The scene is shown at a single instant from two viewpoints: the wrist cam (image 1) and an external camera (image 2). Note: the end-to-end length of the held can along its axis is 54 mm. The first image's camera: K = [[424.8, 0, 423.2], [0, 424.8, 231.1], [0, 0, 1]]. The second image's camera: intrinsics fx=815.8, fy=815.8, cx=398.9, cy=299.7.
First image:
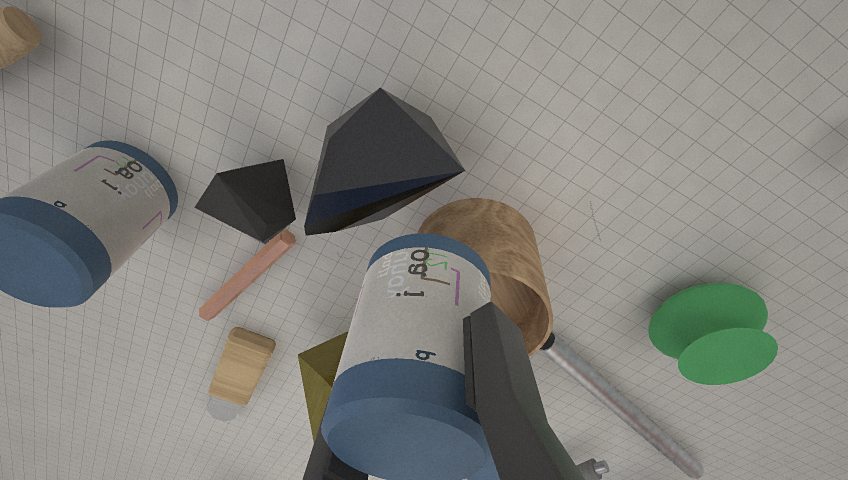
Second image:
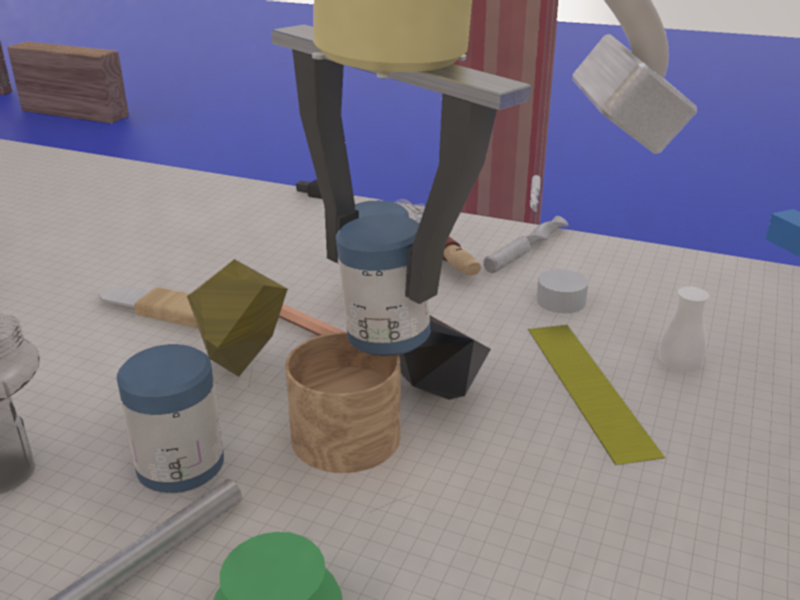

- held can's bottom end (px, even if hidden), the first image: (428, 276)
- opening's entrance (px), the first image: (477, 324)
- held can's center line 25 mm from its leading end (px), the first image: (419, 341)
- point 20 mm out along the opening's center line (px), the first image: (479, 373)
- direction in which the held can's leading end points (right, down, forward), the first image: [0.10, -0.63, 0.77]
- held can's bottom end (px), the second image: (389, 336)
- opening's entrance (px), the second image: (342, 361)
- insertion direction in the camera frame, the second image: [0.00, 0.87, 0.49]
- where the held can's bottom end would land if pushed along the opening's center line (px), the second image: (389, 338)
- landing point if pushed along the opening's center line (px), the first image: (428, 273)
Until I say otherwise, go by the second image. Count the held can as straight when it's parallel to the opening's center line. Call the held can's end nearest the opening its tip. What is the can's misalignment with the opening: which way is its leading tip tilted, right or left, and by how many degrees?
Right, 3.9 degrees
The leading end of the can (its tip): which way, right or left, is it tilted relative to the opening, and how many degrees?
Right, 3.9°
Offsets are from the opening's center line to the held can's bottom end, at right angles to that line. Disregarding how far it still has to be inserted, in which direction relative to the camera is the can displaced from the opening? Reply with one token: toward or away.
away
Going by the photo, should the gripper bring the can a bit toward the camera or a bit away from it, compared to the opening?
A bit toward the camera, 18.2 mm.
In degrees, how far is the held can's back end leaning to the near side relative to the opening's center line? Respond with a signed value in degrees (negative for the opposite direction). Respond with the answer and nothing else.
-1.5
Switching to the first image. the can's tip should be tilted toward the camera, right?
no
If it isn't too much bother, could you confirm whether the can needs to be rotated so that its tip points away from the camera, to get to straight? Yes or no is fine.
Yes
